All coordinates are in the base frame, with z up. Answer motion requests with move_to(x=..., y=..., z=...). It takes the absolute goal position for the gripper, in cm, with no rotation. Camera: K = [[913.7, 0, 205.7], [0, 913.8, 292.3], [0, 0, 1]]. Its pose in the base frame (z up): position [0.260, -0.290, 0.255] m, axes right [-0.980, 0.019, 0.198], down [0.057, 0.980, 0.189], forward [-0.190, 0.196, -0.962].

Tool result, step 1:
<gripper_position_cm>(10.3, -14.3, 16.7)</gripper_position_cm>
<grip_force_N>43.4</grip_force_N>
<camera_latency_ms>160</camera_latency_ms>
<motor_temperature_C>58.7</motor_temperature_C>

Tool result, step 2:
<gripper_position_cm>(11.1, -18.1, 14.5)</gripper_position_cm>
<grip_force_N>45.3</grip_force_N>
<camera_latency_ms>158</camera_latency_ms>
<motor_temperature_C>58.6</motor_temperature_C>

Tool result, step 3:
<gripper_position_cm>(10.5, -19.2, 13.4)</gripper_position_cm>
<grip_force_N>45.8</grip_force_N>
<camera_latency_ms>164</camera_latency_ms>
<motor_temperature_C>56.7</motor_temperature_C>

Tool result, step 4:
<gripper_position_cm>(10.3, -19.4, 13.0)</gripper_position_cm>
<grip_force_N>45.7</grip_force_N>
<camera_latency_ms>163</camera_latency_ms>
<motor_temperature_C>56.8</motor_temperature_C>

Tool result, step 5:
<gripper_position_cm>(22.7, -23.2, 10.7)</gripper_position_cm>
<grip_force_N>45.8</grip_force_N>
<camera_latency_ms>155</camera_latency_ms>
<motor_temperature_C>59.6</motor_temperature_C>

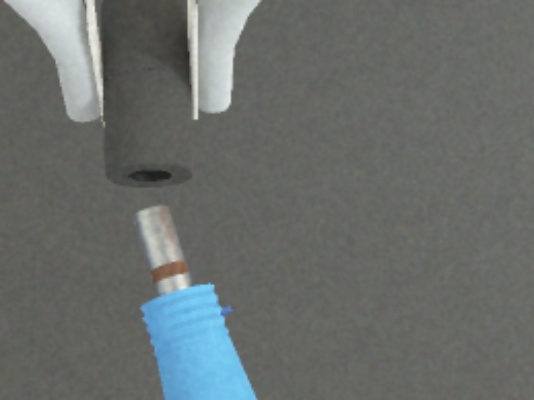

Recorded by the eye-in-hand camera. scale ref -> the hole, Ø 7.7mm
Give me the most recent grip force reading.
45.8 N

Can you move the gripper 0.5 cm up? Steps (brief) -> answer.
Now at (22.7, -23.2, 10.7)
Move by (0.0, 0.0, 0.5)
x: 22.7 + 0.0 = 22.7
y: -23.2 + 0.0 = -23.2
z: 10.7 + 0.5 = 11.2
Answer: move_to(x=22.7, y=-23.2, z=11.2)
